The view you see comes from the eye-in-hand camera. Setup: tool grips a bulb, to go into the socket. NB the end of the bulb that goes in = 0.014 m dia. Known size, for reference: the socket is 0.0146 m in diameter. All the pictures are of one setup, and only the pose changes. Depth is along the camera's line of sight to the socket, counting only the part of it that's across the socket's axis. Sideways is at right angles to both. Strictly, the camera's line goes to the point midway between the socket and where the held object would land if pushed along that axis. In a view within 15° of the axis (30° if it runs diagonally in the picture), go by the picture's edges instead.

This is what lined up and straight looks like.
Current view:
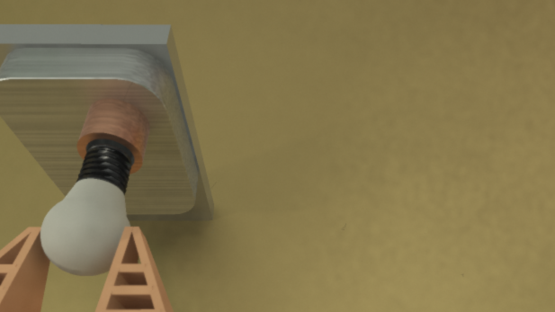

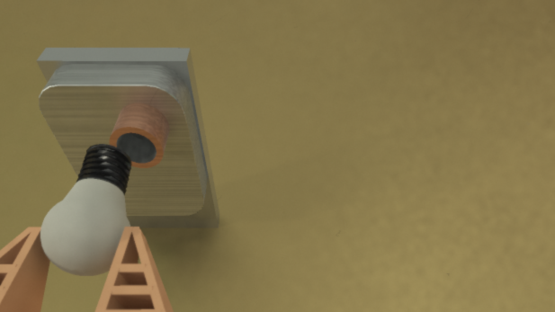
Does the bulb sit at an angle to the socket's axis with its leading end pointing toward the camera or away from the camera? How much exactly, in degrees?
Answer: toward, 6 degrees

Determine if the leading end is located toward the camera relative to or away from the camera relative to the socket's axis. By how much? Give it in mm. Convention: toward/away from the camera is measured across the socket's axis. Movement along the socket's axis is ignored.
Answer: toward, 11.3 mm

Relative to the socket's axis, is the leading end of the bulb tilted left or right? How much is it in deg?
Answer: left, 4 degrees

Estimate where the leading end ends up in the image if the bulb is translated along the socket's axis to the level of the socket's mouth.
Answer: (125, 118)

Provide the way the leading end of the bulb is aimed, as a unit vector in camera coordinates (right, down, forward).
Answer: [-0.01, -0.87, 0.49]

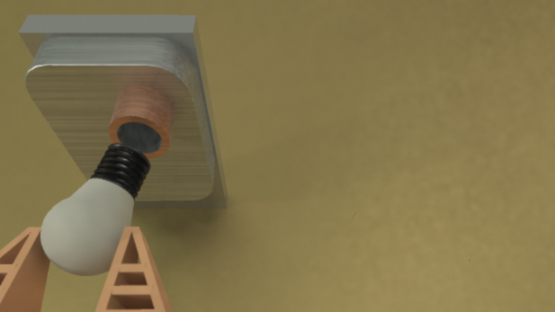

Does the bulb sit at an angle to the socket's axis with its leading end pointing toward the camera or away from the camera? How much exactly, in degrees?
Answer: toward, 9 degrees

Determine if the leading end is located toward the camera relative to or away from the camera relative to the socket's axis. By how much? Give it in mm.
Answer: toward, 3.2 mm

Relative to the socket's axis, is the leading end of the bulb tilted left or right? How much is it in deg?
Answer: right, 12 degrees

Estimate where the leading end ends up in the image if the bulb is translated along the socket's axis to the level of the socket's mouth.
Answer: (136, 130)

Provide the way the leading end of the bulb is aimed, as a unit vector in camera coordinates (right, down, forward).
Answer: [0.24, -0.87, 0.44]

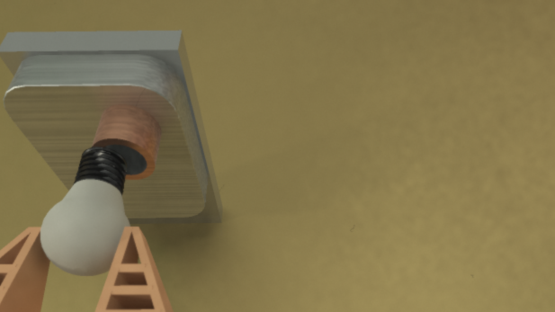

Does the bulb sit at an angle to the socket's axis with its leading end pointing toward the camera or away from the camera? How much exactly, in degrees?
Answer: away, 4 degrees

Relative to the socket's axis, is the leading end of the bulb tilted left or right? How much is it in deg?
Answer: left, 2 degrees

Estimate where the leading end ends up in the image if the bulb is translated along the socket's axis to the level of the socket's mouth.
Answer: (105, 159)

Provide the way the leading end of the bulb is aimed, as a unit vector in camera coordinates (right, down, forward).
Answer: [-0.08, -0.84, 0.53]

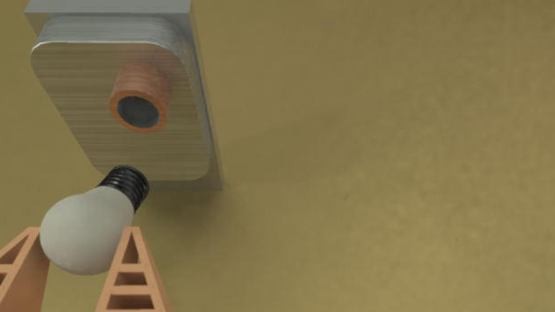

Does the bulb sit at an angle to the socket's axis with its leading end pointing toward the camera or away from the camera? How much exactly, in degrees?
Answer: away, 15 degrees

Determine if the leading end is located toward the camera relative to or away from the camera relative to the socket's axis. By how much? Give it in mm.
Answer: away, 6.2 mm

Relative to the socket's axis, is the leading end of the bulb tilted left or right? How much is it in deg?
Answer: right, 16 degrees

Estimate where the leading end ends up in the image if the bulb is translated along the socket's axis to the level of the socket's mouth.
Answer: (143, 127)

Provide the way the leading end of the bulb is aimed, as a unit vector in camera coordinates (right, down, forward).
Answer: [0.11, -0.64, 0.76]

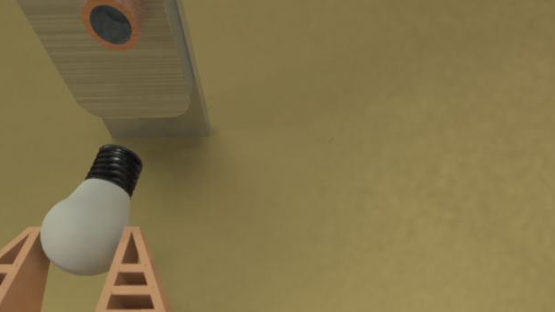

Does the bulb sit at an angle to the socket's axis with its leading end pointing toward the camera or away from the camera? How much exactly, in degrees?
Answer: toward, 4 degrees

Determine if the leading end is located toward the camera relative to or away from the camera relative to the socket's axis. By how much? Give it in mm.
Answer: away, 3.5 mm

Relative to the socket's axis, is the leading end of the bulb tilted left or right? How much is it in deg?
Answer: right, 6 degrees

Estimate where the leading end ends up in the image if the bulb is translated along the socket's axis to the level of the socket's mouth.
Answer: (148, 53)

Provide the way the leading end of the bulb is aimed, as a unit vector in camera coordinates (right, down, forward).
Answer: [0.12, -0.86, 0.49]

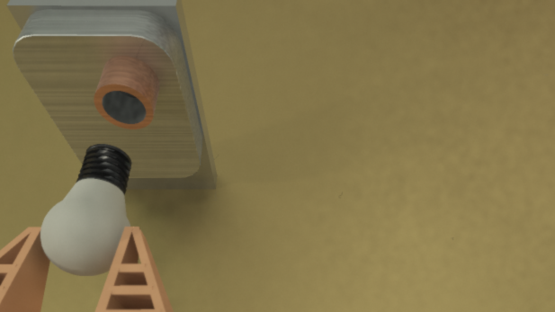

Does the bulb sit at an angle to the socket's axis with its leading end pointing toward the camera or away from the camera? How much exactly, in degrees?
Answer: 0 degrees

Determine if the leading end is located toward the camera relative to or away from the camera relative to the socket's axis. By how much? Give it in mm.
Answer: toward, 0.1 mm

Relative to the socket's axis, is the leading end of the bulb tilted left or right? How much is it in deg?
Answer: 0 degrees

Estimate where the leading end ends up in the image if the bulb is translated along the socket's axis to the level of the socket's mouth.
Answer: (123, 107)

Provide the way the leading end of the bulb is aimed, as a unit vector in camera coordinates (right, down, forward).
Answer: [-0.01, -0.87, 0.49]

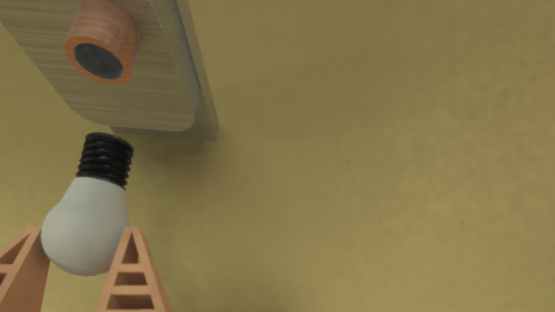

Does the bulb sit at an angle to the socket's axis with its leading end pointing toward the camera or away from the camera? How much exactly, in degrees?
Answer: toward, 5 degrees

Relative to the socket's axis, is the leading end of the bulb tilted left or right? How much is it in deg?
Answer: left, 3 degrees

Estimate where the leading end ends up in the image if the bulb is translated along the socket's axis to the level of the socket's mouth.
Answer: (131, 72)

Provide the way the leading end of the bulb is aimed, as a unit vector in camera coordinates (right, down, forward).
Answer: [0.12, -0.97, 0.22]
